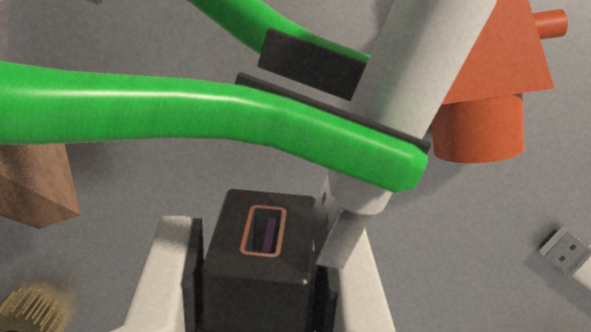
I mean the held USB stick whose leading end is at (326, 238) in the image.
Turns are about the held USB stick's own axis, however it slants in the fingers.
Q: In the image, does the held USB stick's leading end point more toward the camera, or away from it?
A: away
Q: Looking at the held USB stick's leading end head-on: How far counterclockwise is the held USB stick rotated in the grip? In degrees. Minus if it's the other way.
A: -14.2
